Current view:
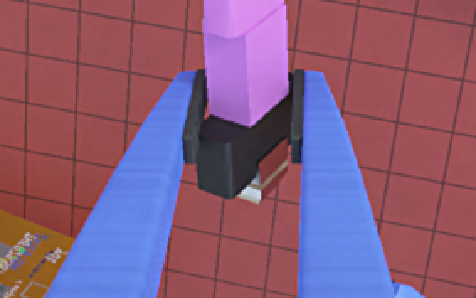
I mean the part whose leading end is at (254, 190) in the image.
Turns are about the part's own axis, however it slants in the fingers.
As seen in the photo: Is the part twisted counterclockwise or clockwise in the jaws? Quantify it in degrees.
30° clockwise
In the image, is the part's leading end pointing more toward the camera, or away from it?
away
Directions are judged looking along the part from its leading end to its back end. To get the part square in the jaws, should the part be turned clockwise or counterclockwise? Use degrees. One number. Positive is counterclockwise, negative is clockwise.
-30
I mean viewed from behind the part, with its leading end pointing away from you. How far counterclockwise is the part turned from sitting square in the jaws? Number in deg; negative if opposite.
-30
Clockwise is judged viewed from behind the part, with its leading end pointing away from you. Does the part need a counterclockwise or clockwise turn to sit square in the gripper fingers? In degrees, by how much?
30° counterclockwise
